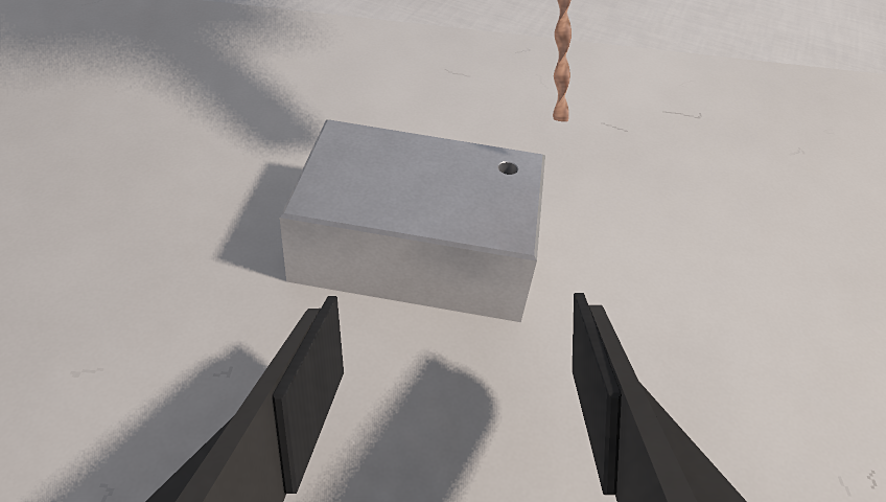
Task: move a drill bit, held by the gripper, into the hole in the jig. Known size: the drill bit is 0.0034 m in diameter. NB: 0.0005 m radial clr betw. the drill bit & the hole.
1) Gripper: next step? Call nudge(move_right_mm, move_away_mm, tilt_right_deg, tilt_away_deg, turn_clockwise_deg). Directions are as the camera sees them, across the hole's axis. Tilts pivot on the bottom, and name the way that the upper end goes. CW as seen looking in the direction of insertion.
nudge(-9.0, -3.4, 11, -9, 0)
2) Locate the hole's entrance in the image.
[508, 167]
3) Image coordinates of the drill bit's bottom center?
[560, 119]
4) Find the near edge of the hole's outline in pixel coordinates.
[506, 173]
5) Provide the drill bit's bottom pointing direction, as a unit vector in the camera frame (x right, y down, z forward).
[0.07, 0.82, 0.56]
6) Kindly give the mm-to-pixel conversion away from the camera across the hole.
2.8
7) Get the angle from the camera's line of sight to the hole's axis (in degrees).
52
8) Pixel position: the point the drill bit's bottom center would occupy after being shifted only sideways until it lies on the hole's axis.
[517, 120]
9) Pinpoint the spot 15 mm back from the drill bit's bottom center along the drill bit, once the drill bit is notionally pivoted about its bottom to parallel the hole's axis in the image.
[576, 57]
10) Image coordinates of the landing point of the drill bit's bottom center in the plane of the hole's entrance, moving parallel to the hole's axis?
[549, 166]
